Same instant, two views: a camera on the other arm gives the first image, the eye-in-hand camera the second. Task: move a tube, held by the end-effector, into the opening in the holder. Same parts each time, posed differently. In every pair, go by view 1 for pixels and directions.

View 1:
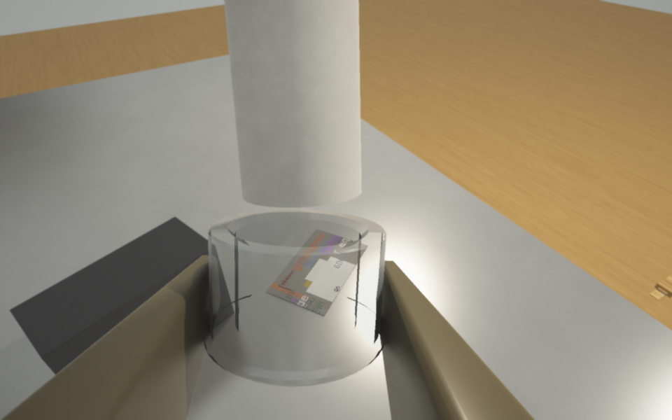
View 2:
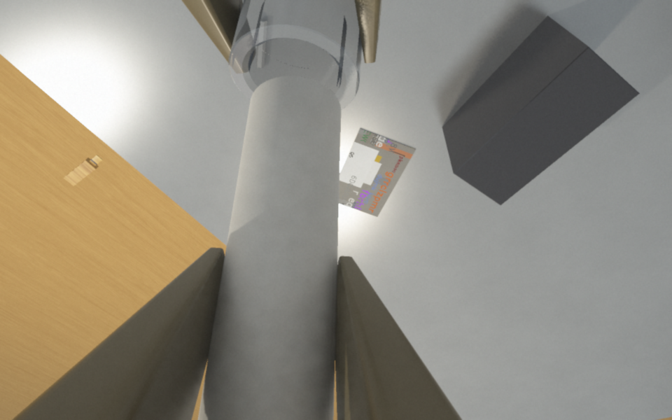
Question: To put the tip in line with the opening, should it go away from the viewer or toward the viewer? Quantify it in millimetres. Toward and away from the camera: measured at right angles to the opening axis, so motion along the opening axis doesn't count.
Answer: Toward, 7 mm

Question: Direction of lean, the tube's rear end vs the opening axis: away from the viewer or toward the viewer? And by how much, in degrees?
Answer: Toward, 3°

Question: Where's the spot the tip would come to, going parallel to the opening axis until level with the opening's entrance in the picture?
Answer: (301, 220)

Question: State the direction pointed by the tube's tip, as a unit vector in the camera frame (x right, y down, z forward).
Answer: [0.03, 0.97, 0.26]

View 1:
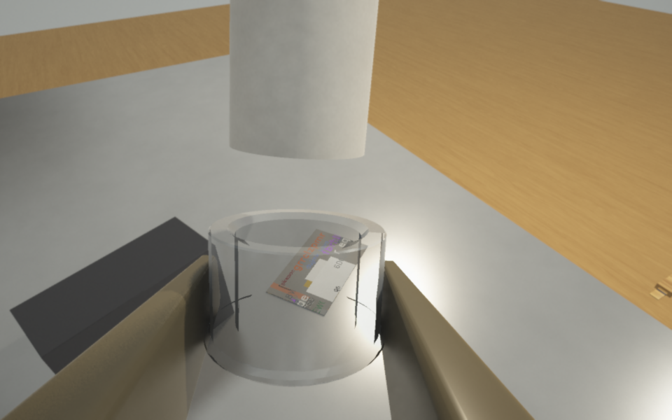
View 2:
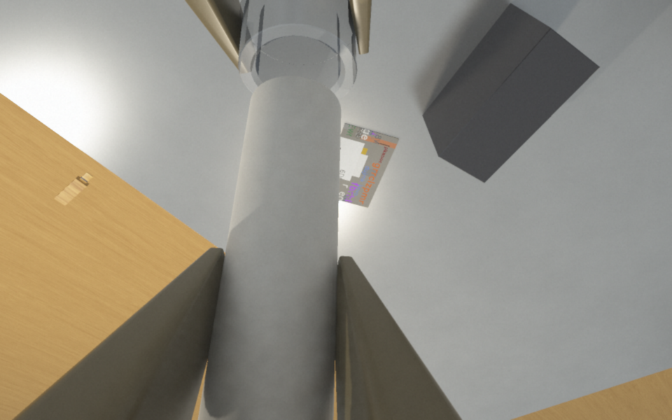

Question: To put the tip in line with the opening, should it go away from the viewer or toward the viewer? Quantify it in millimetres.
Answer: Away, 3 mm

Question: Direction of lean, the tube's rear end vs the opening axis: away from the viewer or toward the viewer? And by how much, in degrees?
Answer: Toward, 4°

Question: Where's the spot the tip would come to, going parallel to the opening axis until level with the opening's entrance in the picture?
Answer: (296, 229)

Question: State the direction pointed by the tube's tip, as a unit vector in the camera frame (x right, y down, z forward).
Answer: [-0.07, 0.96, 0.26]

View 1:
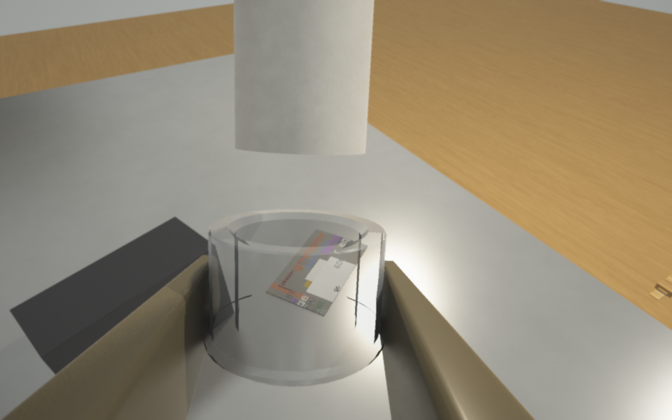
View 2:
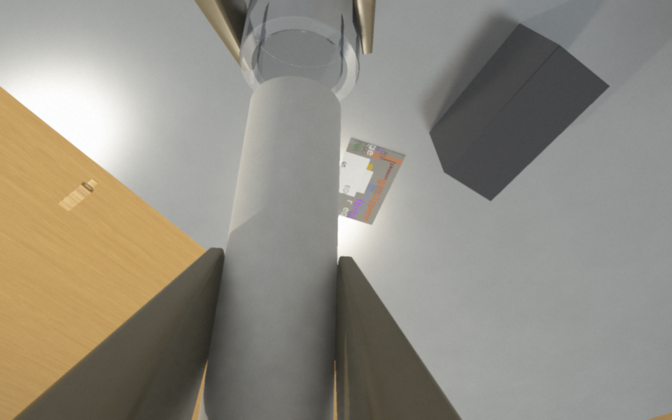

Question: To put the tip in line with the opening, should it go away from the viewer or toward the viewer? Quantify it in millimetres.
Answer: 0 mm

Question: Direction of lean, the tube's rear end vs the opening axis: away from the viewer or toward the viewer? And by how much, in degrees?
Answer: 0°

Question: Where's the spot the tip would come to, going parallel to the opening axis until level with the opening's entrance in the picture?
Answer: (299, 226)

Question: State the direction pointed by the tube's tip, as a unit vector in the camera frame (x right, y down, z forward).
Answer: [-0.04, 0.98, 0.20]

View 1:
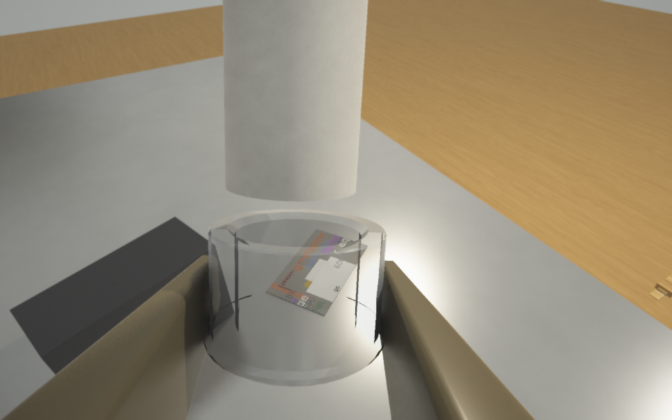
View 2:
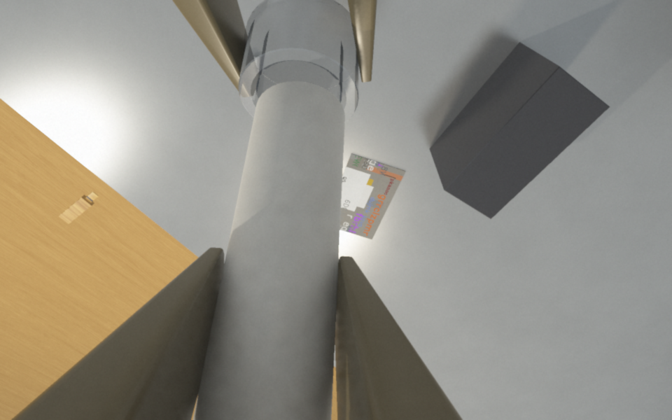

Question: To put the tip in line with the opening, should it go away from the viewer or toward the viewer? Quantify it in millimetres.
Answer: Away, 2 mm

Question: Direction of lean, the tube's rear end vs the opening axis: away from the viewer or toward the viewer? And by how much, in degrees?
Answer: Toward, 2°

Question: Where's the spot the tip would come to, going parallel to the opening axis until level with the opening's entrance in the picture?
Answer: (290, 227)

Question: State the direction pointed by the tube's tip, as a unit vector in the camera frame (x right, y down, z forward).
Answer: [-0.05, 0.97, 0.23]
